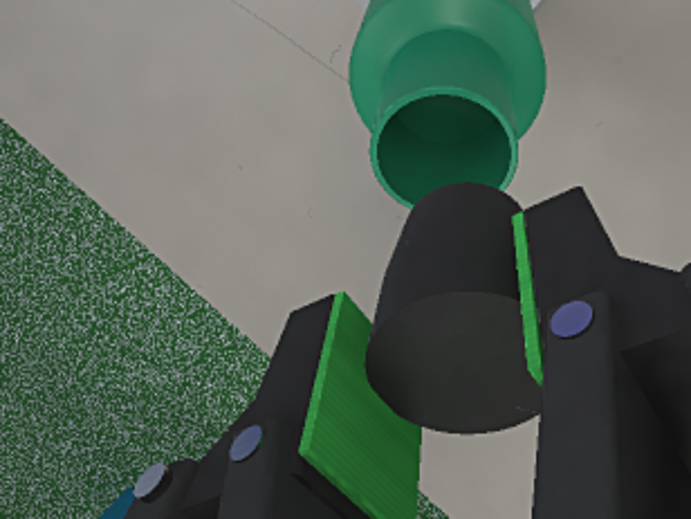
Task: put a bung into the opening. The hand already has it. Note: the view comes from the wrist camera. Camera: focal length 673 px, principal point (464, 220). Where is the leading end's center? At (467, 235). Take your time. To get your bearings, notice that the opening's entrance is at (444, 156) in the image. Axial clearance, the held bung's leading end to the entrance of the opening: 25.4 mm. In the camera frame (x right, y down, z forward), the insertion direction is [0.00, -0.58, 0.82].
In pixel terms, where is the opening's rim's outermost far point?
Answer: (443, 211)
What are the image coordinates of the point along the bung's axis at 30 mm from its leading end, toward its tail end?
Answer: (467, 363)
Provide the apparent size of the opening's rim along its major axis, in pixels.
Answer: 134 px
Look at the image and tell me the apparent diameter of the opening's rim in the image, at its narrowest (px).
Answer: 117 px
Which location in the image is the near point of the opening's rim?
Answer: (444, 94)
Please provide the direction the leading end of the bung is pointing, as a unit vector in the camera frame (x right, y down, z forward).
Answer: [0.00, -0.58, 0.82]
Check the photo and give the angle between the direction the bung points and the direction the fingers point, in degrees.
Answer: 0°
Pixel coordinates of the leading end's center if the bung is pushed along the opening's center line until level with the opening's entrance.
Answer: (466, 162)
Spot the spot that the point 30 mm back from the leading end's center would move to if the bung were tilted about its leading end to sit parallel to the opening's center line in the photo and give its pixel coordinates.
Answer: (467, 363)
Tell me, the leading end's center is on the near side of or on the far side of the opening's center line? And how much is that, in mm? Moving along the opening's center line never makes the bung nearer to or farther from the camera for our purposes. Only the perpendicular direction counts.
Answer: Far side, 1.2 mm
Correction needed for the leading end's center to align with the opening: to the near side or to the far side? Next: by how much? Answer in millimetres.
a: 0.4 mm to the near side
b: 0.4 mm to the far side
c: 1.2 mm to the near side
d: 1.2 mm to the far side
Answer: c
